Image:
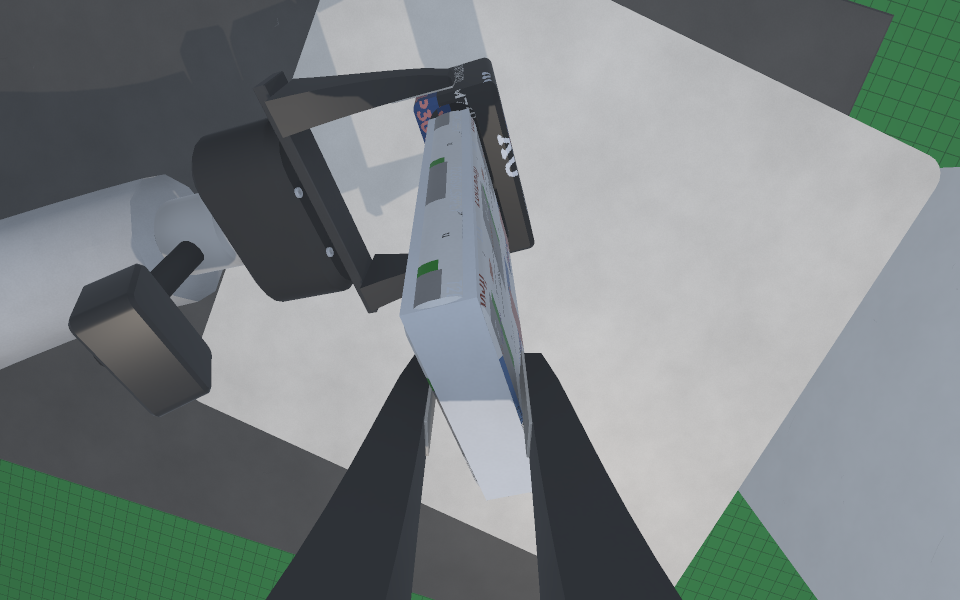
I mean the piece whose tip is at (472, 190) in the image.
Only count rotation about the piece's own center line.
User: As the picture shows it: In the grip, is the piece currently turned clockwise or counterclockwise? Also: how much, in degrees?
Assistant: 16 degrees counterclockwise

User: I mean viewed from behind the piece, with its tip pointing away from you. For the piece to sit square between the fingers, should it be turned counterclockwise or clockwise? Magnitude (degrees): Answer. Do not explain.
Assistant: 16 degrees clockwise
